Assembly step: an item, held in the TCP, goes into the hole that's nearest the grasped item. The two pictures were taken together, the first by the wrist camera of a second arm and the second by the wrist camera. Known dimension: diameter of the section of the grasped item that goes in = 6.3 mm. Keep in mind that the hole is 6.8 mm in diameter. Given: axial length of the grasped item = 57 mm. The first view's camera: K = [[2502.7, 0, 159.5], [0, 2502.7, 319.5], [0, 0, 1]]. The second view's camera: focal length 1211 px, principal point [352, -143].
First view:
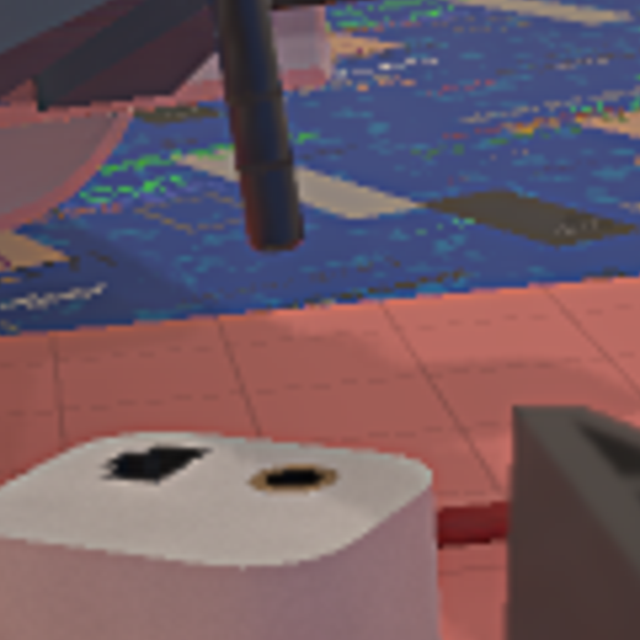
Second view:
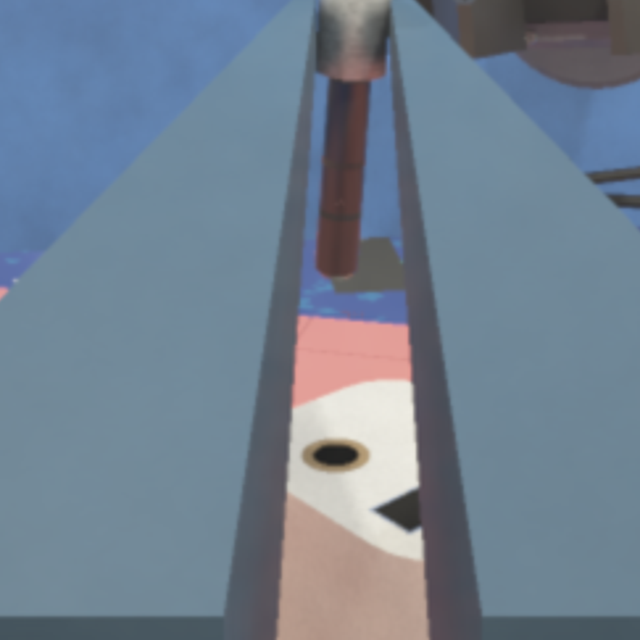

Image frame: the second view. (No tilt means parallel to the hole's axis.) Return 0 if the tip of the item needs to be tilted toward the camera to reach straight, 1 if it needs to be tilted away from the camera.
0
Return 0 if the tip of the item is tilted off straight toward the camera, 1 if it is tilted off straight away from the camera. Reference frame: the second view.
1
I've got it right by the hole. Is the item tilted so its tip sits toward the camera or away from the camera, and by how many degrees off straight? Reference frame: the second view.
Tip away from the camera, 4°
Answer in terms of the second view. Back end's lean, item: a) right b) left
a
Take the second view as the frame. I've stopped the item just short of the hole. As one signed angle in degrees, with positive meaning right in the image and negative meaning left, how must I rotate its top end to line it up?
-4°
